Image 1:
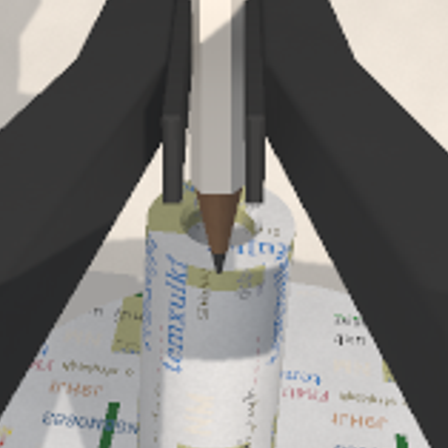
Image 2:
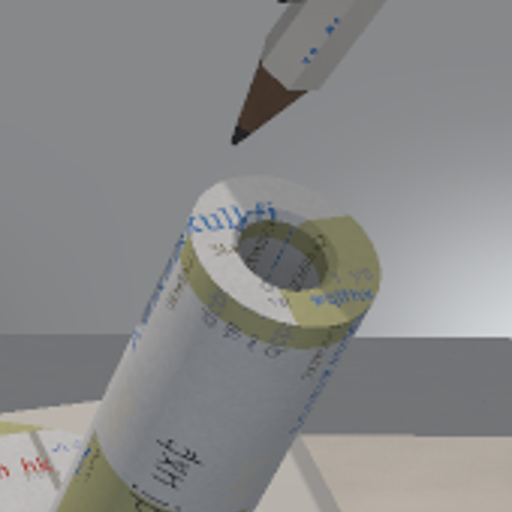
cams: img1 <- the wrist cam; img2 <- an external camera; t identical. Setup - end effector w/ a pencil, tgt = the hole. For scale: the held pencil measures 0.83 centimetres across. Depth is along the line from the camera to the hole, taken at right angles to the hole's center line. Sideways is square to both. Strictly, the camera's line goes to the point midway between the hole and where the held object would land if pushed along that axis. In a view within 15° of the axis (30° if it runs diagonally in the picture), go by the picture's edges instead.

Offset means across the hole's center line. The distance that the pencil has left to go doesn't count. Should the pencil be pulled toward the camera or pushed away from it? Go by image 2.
pulled
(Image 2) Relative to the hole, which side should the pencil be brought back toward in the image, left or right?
Right
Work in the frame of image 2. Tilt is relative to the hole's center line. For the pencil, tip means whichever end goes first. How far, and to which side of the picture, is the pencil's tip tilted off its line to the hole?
8° to the left
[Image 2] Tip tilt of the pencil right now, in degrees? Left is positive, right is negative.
+8°
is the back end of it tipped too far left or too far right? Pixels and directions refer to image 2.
right
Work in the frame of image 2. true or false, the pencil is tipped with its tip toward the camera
false
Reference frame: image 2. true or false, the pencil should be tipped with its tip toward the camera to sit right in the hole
true
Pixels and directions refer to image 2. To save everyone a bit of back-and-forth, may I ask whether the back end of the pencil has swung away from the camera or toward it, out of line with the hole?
Toward
